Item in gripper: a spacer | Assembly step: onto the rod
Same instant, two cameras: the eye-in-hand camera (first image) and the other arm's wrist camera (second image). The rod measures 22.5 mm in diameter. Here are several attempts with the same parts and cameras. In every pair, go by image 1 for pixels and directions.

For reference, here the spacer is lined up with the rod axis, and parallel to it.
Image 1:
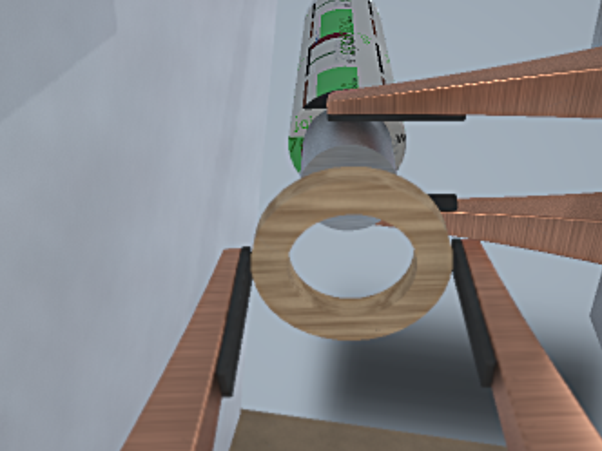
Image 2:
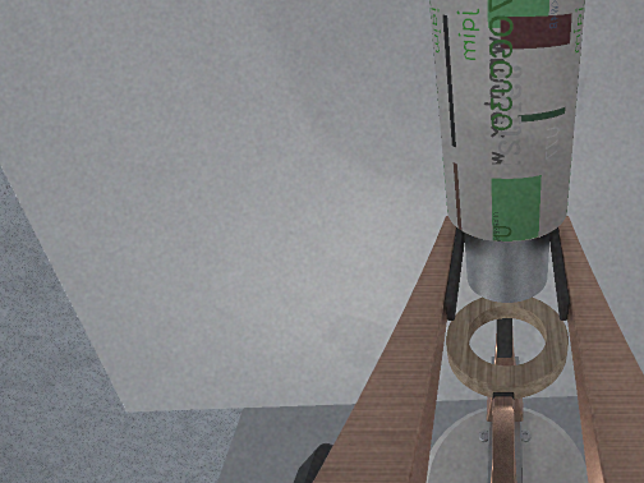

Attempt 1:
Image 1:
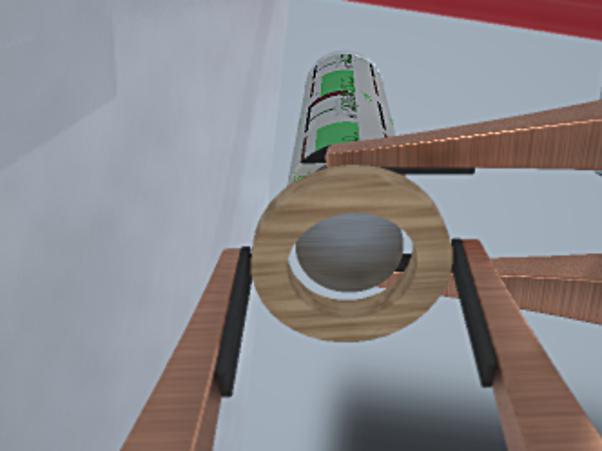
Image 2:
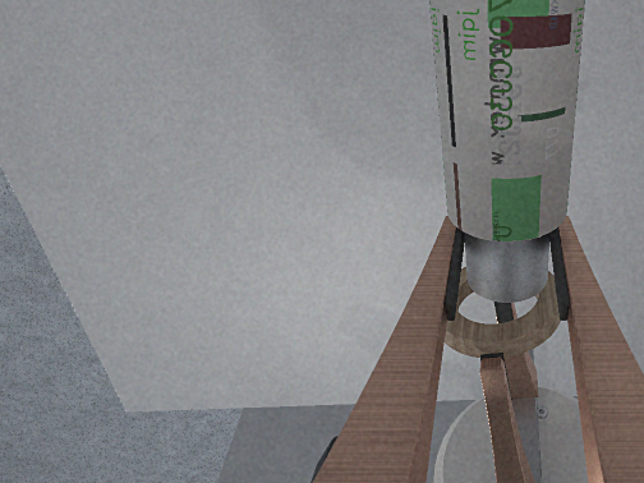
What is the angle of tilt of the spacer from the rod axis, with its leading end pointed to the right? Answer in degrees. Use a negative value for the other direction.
-3.3
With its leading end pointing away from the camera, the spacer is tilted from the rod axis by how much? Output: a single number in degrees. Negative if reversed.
-5.1
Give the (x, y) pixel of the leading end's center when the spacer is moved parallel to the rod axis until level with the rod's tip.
(349, 234)

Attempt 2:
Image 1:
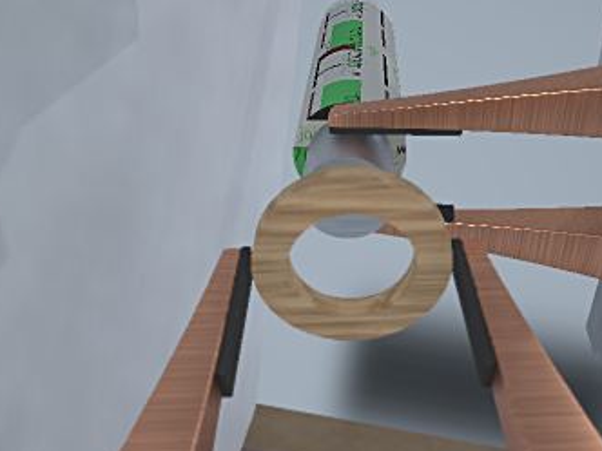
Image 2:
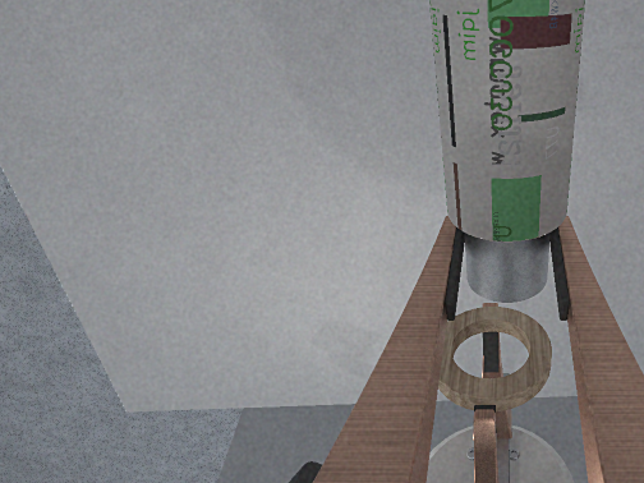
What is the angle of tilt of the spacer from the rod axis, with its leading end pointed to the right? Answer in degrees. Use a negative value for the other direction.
-2.6
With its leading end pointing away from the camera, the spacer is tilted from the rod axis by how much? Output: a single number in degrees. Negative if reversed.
0.3
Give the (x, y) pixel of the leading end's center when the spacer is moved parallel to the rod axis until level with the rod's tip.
(354, 181)
